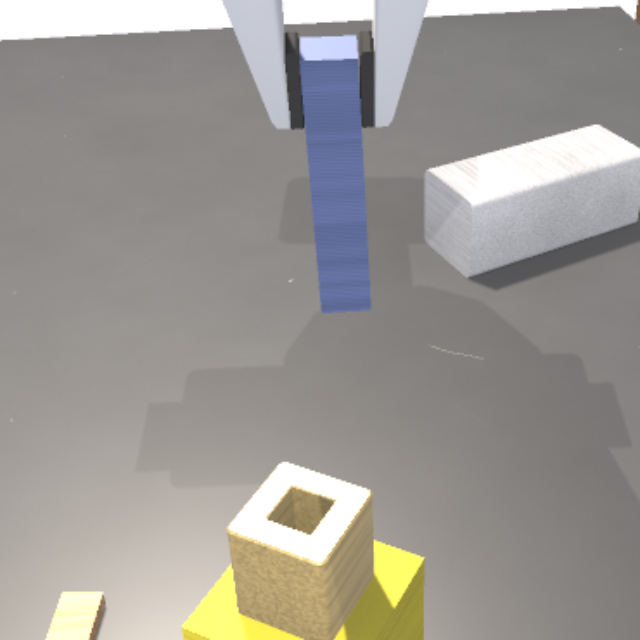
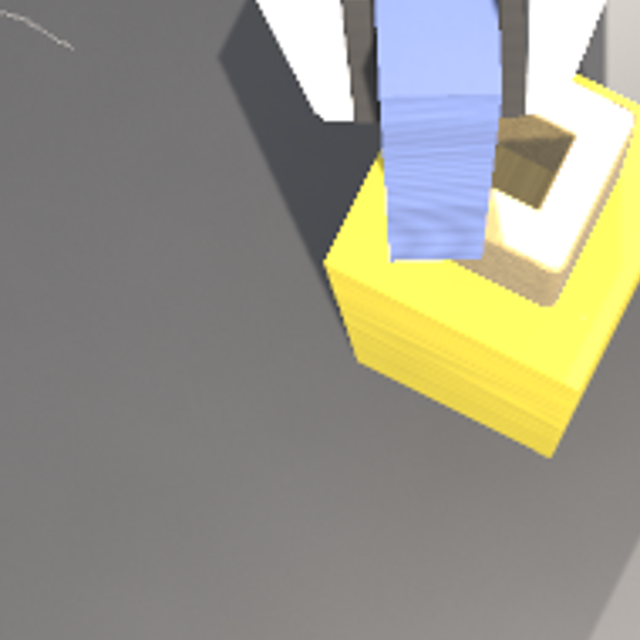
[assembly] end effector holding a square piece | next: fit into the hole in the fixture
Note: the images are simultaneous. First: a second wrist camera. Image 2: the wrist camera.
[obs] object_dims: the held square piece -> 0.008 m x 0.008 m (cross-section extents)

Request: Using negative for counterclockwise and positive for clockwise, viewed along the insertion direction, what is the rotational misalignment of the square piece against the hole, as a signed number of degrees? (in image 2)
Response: -29°
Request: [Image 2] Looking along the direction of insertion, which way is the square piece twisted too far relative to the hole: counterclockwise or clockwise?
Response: counterclockwise
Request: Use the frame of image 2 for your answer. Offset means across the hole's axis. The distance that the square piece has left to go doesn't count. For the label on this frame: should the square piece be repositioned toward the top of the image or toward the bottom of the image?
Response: Top
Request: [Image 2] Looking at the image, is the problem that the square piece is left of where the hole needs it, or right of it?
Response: It's left of it.
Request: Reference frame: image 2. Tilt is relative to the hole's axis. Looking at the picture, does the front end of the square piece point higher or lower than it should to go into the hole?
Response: lower
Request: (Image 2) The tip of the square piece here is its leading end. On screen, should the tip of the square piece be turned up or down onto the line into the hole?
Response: up
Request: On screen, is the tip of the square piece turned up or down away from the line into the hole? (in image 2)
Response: down
